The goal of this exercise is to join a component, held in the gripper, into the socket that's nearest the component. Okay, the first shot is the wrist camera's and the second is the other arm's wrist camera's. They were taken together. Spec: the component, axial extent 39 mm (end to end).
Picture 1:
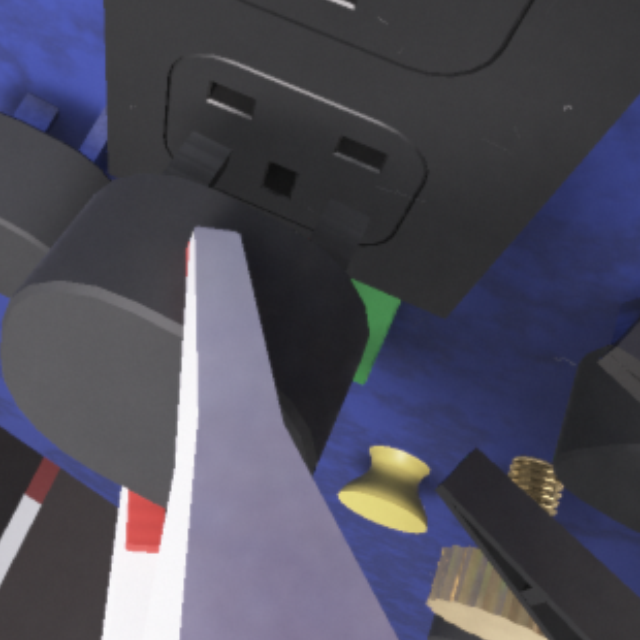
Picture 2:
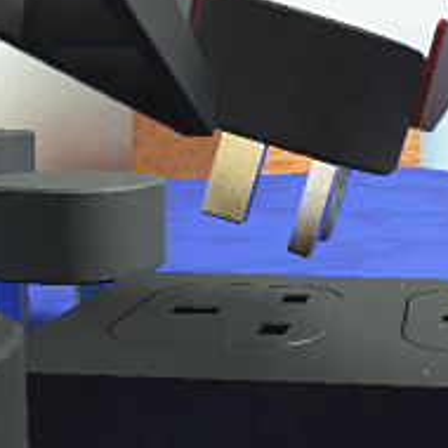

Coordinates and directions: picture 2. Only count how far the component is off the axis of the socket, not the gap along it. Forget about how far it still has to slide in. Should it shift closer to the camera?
No
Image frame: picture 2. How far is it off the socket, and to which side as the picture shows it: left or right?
5.2 mm to the right
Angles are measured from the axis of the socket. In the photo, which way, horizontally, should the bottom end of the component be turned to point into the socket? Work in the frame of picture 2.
Right
